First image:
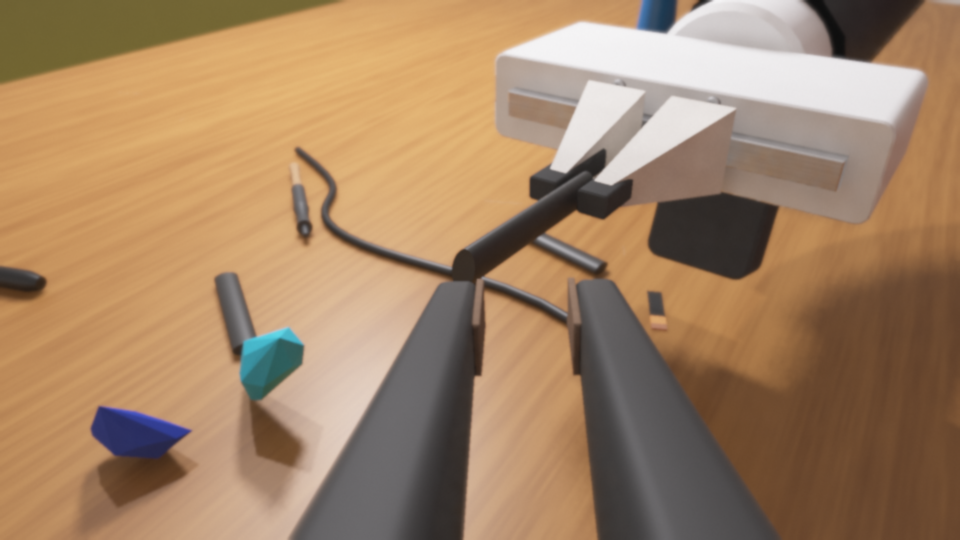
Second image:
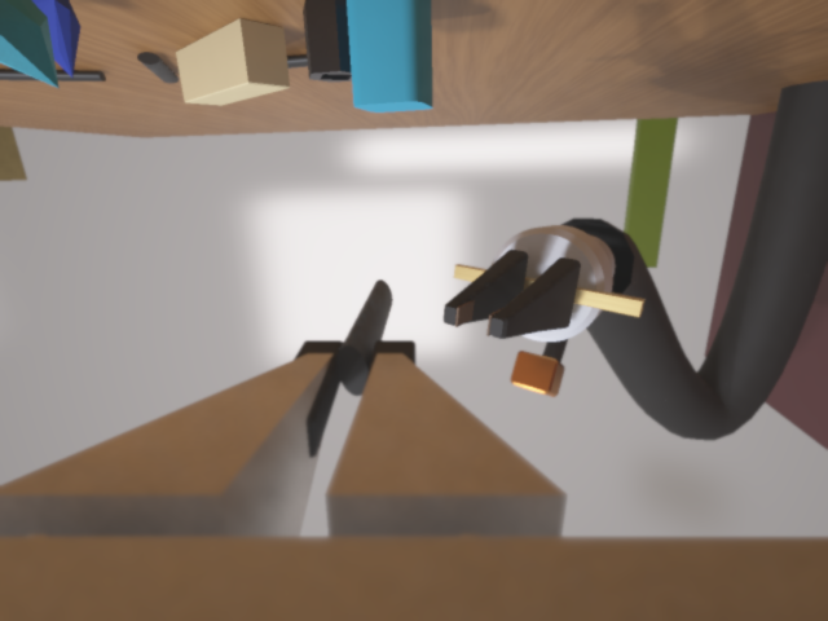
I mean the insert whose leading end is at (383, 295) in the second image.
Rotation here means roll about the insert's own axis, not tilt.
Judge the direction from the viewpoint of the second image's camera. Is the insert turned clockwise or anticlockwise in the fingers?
Anticlockwise

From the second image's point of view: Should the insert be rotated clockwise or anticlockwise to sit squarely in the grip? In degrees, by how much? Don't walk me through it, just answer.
12.0 degrees clockwise
